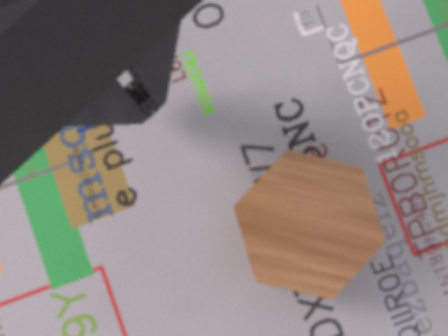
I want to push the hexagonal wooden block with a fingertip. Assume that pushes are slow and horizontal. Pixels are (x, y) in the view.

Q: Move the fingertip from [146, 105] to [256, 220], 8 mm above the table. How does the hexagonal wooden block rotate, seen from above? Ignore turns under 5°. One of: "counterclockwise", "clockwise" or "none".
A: counterclockwise
